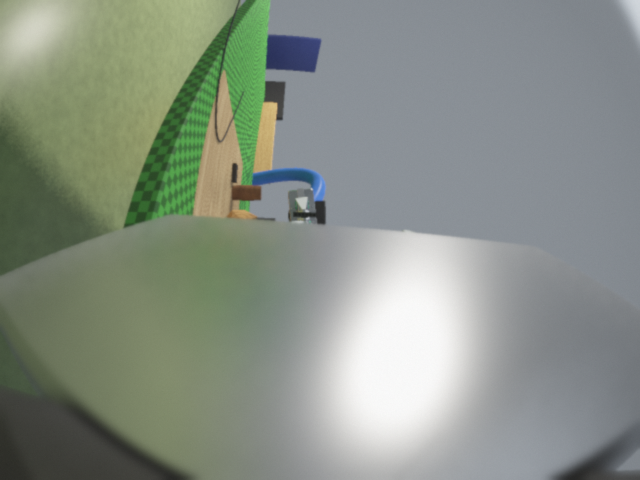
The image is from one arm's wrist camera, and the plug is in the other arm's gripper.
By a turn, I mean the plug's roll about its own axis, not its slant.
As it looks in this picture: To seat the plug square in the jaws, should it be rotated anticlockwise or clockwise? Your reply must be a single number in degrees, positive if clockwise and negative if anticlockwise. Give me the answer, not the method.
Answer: -8
